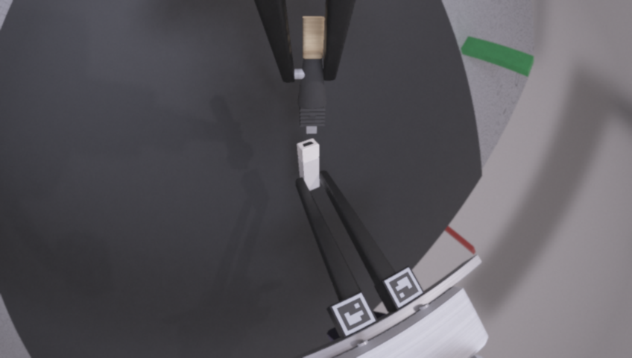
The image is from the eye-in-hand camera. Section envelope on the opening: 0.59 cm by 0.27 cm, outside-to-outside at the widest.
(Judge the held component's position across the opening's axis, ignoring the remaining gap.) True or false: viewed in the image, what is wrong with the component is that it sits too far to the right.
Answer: True

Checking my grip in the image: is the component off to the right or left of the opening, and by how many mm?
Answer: Right, 2.2 mm

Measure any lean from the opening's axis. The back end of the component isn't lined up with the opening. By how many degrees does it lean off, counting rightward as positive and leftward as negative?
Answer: +2°

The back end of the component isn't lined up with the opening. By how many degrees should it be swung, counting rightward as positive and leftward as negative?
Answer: -2°
